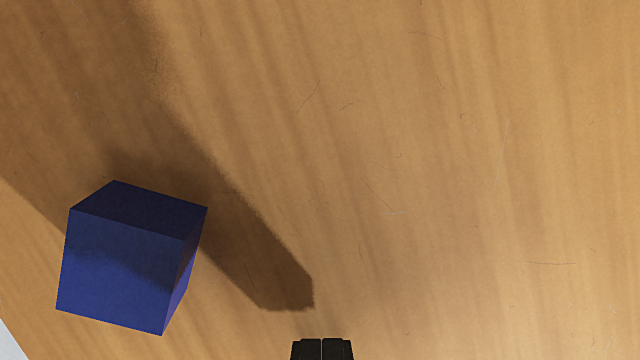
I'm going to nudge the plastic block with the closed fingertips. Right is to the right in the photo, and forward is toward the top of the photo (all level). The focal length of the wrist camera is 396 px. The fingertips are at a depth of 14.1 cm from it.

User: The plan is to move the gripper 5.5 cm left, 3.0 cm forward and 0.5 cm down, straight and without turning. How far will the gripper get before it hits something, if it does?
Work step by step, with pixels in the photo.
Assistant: Path of the gripper's tip: [321, 353] to [161, 272]
Height above the table: 1.0 cm to 0.6 cm
After 4.2 cm, a finger hits the plastic block at [163, 323].
Answer: About 4.2 cm
